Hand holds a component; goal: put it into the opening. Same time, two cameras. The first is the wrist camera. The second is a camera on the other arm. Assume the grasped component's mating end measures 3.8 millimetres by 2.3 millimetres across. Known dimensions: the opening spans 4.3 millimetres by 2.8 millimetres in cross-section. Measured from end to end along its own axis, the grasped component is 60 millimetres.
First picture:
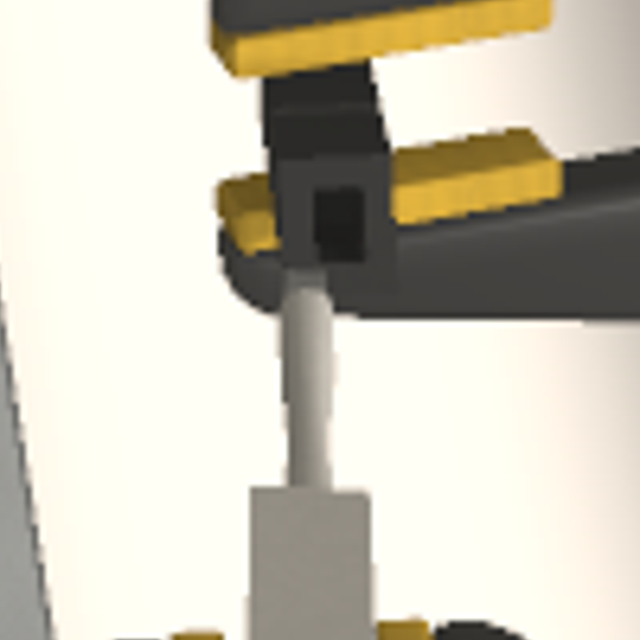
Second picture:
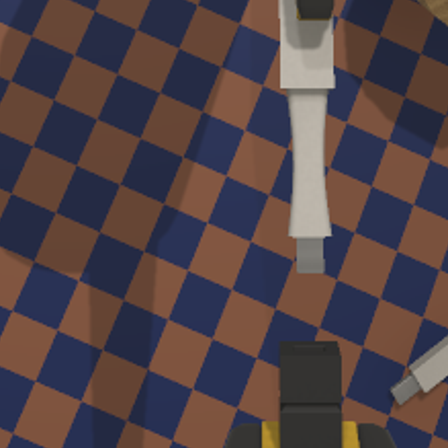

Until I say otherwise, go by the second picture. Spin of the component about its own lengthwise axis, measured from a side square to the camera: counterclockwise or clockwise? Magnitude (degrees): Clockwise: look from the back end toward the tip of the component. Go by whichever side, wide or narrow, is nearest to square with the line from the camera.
Hard to tell from this view: probably between 11° clockwise and 25° counterclockwise. I'd look again from closer, or from another side.
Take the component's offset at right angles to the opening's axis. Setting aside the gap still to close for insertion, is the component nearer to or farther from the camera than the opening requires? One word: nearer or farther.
farther
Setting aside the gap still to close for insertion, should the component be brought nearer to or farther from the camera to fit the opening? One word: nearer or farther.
nearer
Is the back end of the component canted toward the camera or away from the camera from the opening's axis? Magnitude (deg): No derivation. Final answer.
away, 4°
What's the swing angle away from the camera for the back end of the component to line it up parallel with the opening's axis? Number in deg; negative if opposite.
-4
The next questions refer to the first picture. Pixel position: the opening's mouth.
(338, 226)
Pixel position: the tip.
(306, 302)
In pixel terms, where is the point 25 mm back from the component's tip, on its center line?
(310, 573)
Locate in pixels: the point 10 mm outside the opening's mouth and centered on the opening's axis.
(354, 314)
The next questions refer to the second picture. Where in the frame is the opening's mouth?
(309, 348)
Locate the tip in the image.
(310, 271)
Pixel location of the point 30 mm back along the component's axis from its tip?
(306, 51)
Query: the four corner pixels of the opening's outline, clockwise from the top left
(293, 345), (324, 345), (325, 351), (294, 351)
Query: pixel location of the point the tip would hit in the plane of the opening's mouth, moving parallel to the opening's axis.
(311, 343)
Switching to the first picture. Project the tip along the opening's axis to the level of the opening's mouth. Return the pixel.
(294, 223)
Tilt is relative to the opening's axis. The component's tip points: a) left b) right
b
